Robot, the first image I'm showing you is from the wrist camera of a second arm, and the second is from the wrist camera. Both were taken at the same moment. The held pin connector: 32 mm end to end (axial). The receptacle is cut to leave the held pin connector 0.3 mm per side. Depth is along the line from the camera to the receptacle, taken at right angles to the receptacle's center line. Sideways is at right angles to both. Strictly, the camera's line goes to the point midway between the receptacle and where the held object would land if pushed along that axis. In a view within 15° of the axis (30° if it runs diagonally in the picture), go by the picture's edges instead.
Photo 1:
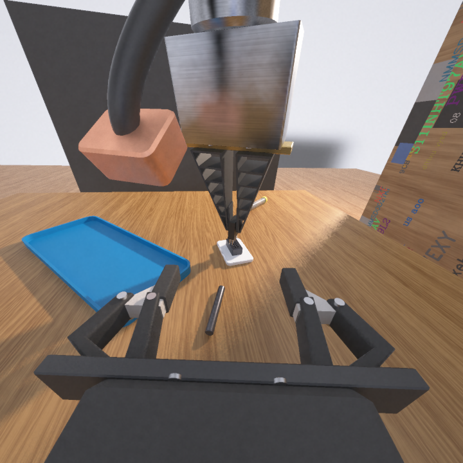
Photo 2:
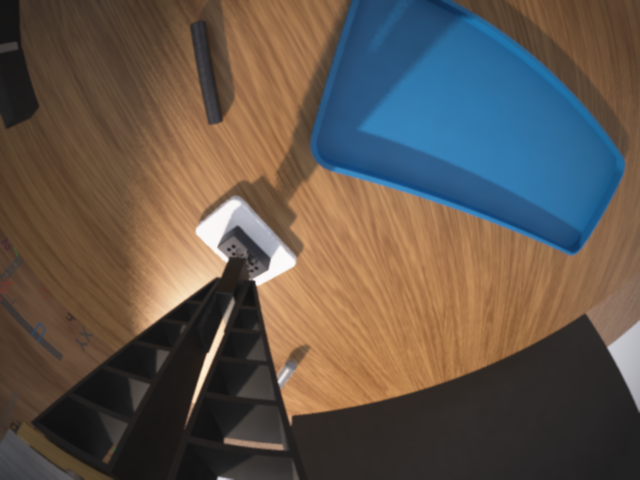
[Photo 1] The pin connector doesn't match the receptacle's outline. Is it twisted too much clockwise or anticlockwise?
clockwise

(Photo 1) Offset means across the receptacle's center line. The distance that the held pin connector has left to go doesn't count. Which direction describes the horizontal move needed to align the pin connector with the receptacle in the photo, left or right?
Right
